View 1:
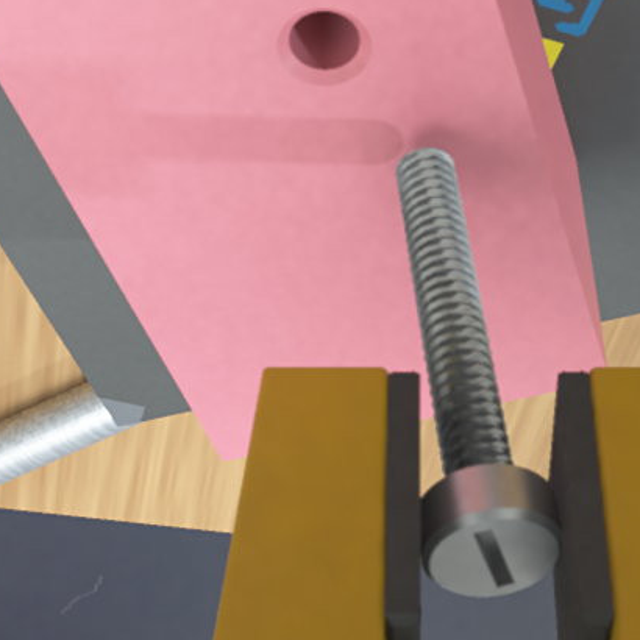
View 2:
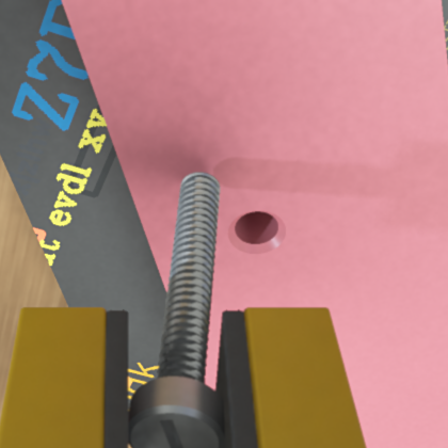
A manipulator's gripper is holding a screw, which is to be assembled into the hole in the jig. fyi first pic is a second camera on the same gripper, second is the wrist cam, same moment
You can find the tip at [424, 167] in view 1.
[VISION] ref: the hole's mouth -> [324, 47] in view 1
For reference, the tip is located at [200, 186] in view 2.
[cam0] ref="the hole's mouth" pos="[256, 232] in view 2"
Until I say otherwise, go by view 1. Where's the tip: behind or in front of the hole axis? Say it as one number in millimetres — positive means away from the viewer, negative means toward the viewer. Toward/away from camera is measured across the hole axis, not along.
7.9

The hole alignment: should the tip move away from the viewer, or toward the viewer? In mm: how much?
toward, 7.9 mm
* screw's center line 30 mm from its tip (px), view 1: [490, 536]
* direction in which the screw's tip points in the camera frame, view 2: [0.11, -0.69, 0.72]
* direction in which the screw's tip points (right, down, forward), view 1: [-0.11, -0.72, 0.68]
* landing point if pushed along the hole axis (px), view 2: [200, 170]
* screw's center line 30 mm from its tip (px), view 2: [175, 426]
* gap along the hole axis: 2.5 mm
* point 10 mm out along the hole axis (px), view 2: [262, 300]

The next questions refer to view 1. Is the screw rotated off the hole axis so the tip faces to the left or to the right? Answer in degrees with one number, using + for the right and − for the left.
-4.7

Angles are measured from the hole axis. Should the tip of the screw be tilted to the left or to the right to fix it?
The tip should be tilted to the right.
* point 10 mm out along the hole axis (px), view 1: [322, 149]

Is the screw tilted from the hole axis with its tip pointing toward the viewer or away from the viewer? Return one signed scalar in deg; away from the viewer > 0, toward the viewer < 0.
-0.3
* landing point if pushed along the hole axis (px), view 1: [423, 143]
